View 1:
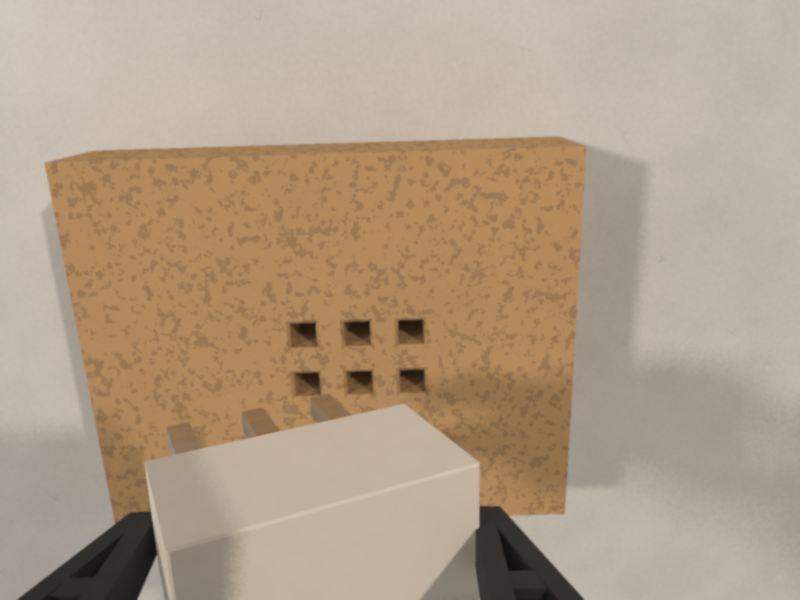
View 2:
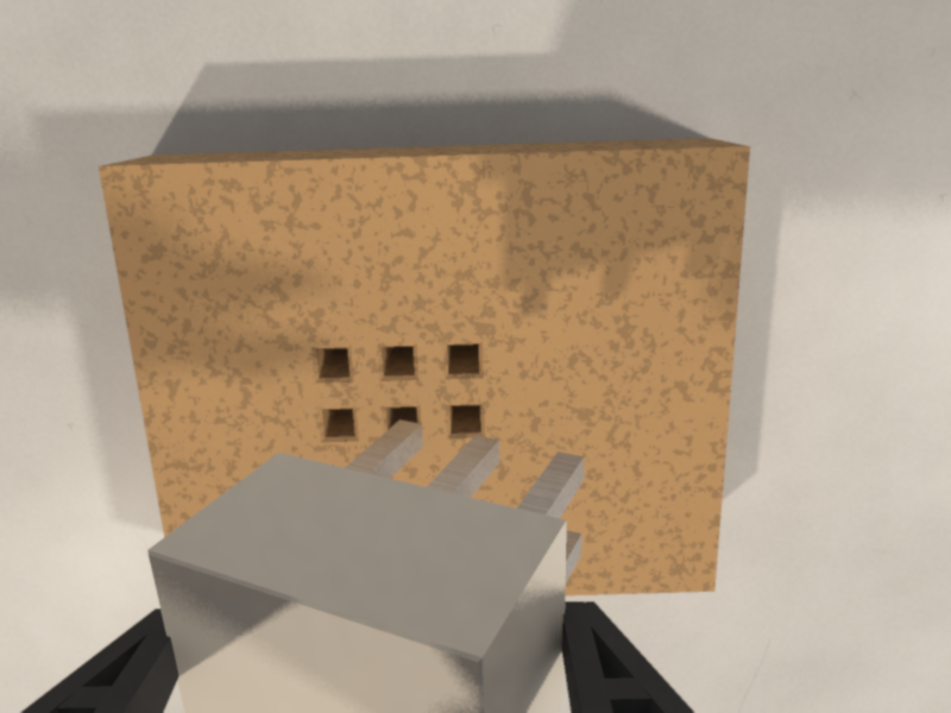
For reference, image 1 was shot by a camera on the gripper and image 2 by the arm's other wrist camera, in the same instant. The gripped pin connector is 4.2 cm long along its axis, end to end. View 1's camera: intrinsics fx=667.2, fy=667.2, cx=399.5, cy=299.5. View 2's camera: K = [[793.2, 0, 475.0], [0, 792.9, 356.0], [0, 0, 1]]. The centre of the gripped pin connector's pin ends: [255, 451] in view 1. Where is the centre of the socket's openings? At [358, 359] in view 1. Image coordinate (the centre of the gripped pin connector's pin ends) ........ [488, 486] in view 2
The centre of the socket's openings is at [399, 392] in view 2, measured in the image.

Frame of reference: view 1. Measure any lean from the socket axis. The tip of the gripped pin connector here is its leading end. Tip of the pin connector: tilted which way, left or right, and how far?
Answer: 23° to the left

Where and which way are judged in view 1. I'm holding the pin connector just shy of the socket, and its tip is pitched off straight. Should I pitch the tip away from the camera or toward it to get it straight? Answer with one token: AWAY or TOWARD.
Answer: TOWARD

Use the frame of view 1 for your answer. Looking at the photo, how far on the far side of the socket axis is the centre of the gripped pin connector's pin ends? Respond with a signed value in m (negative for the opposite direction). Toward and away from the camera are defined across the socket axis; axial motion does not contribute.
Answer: 0.0046

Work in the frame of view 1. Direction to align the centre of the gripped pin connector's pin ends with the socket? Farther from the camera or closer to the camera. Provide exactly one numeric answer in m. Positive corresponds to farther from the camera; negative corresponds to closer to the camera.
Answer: -0.0046

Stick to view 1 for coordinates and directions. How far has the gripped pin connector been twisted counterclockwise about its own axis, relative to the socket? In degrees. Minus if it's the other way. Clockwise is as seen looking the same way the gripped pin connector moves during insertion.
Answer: -1
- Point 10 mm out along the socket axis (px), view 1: [356, 379]
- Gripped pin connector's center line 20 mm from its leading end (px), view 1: [289, 507]
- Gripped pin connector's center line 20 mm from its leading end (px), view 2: [420, 569]
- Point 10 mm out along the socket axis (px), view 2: [395, 413]
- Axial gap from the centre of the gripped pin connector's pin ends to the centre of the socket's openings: 0.0376 m
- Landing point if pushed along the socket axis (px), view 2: [484, 389]
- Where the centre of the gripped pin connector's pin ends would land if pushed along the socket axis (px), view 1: [289, 362]
